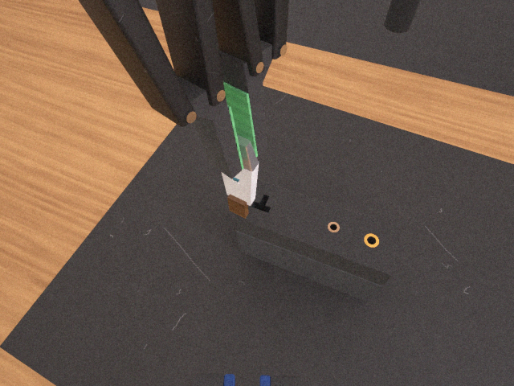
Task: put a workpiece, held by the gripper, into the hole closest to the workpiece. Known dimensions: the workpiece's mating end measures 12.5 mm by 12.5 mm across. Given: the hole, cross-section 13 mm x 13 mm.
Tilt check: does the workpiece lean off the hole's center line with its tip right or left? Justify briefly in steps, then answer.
Tip at x=242, y=209
30 mm back along its center line: x=240, y=186
If it were straight, that would be at x=238, y=186
The difference has a component of 1.7 px right
At about 1.63 px/mm, that's 1.7 / 1.63 = 1.0 mm
Its rear end leans asin(1.0 / 30) = 2° that way, so its tip points left
Answer: left
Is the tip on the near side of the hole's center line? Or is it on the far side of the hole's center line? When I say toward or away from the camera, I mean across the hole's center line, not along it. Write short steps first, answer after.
Tip at x=242, y=209, hole at x=263, y=202
Gap along the axis ≈ 7.1 mm
Pushed straight in, it lands at x=242, y=214
Its miss has a component of 10.0 px to the near side
Scale that way ≈ 1.24 px/mm
Offset = 10.0 / 1.24 = 8.1 mm
Answer: near side
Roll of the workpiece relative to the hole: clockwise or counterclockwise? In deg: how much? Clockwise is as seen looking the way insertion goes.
clockwise, 6 degrees
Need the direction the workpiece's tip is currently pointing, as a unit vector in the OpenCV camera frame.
[0.00, 0.52, 0.86]
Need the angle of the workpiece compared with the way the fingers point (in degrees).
8 degrees
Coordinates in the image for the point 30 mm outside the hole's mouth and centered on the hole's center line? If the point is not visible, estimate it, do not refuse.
x=262, y=179
